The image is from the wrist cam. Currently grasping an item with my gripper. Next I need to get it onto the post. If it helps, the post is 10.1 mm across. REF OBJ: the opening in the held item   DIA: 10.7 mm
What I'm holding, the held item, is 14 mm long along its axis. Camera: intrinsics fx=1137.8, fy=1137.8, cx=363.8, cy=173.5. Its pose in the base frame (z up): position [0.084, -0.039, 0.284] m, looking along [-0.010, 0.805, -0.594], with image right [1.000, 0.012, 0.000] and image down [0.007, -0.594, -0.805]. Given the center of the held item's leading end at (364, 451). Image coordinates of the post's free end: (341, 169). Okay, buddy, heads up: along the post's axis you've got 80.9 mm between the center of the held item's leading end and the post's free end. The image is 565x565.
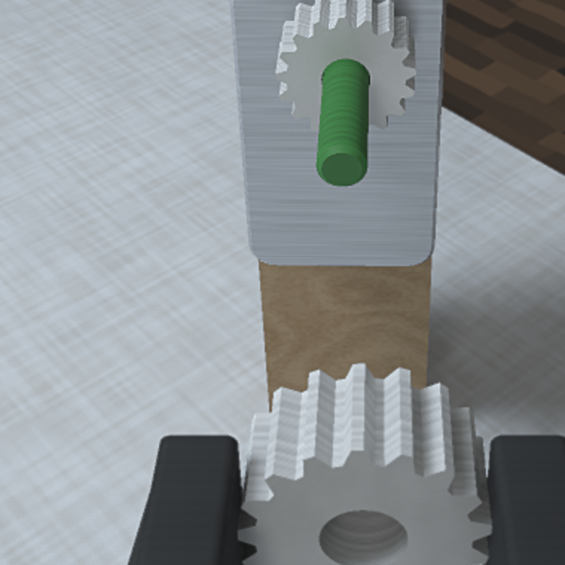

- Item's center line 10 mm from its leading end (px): (363, 513)
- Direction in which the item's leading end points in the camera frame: [0.01, -0.55, 0.83]
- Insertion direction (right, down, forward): [0.01, -0.59, 0.80]
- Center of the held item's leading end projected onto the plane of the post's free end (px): (369, 108)
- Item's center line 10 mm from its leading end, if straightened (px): (363, 516)
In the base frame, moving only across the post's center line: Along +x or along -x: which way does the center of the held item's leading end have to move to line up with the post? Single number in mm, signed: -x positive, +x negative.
5.4
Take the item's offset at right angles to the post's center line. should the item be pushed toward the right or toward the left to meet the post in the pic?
toward the left
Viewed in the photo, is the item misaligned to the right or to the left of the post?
Right
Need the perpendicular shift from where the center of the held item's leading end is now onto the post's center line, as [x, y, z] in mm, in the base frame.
[-5.4, 0.0, -14.1]
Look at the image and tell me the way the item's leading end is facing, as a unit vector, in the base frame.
[0.00, 1.00, -0.05]
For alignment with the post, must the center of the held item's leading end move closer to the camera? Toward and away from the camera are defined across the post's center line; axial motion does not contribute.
No
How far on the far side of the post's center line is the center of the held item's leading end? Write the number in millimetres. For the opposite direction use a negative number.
-14.2
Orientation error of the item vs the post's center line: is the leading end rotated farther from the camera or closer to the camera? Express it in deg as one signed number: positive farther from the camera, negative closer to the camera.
3
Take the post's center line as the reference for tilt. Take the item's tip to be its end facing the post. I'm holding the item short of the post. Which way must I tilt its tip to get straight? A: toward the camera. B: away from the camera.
A
